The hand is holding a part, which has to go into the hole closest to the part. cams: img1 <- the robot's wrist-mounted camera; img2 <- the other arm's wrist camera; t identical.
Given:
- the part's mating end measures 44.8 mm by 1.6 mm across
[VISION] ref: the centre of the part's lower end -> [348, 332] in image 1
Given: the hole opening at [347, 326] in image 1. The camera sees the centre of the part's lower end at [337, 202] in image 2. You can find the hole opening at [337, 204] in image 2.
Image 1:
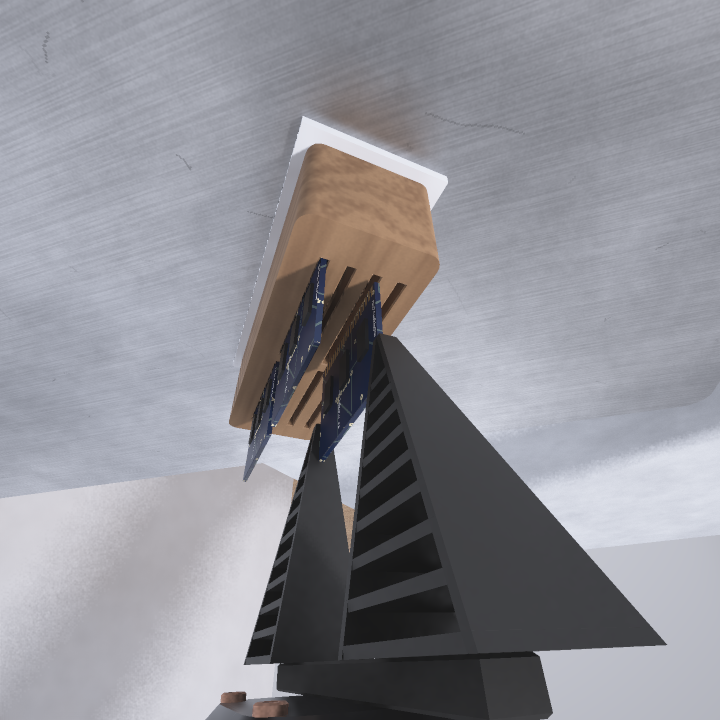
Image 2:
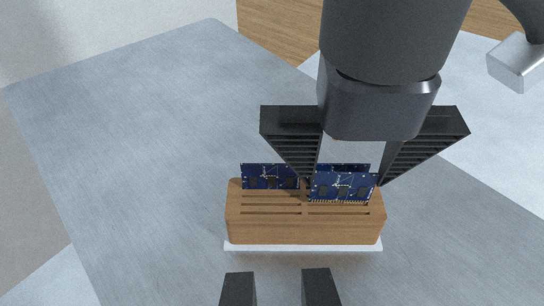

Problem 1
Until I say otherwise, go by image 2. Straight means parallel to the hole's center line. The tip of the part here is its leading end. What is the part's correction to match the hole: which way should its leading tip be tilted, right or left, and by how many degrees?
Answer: Right, 2 degrees

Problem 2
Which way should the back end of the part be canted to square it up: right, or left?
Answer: It should be canted left.

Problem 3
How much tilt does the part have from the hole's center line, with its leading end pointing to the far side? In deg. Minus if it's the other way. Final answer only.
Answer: -1

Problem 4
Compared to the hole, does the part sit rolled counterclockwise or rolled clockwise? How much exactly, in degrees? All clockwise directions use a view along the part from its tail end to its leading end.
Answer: 0°
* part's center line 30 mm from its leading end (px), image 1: [347, 413]
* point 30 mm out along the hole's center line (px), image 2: [343, 178]
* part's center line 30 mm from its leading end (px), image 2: [345, 176]
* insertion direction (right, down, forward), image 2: [0.00, 0.69, 0.72]
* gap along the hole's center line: 2.7 mm
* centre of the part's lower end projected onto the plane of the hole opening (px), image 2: [337, 204]
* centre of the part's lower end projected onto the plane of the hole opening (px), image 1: [348, 326]
